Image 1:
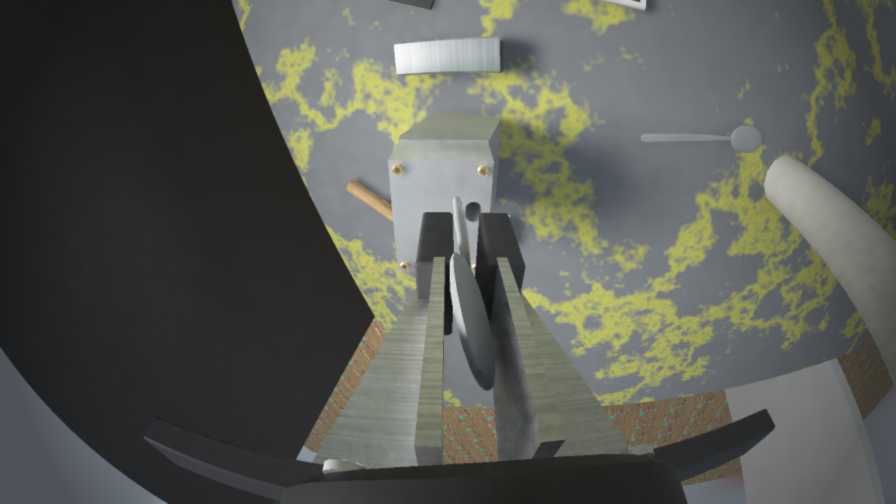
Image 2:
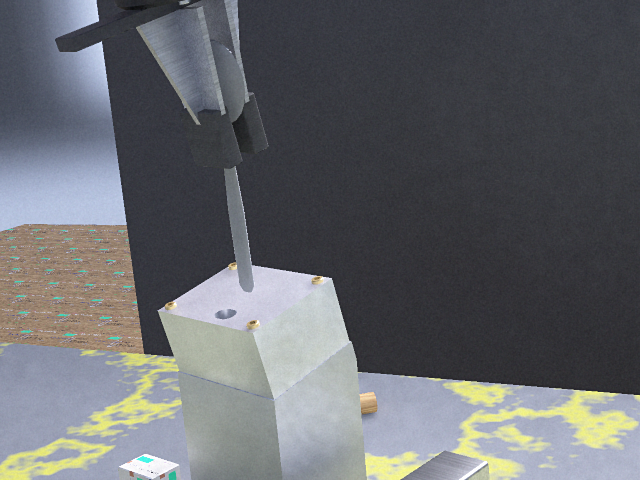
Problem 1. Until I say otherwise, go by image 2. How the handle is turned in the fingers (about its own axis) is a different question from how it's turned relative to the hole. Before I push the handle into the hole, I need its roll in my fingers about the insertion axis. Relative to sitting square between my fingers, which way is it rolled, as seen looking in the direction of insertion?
Counterclockwise
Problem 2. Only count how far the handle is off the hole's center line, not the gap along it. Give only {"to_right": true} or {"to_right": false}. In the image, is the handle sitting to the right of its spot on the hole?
{"to_right": true}
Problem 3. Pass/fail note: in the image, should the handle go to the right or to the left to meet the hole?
To the left
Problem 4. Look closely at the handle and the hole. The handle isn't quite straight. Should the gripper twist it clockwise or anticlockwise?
clockwise
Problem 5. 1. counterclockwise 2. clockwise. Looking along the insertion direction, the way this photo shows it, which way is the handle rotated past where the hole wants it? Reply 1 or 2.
1
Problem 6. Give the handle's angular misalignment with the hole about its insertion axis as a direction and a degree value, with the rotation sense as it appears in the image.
anticlockwise 20 deg
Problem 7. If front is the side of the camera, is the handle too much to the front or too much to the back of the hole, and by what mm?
Too much to the front, 4.5 mm.
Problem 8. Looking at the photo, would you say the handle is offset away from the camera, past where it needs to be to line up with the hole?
No
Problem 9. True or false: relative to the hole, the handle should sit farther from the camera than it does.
True
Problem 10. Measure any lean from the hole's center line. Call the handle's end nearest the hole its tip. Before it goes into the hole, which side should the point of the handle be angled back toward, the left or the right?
It should be angled back toward the right.
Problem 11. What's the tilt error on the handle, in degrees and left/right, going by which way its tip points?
7° left
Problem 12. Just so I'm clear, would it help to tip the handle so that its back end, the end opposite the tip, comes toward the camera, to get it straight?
No
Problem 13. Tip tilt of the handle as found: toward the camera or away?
As found, the tip is tilted 13° away from the camera.
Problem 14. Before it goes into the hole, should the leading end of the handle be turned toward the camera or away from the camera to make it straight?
toward
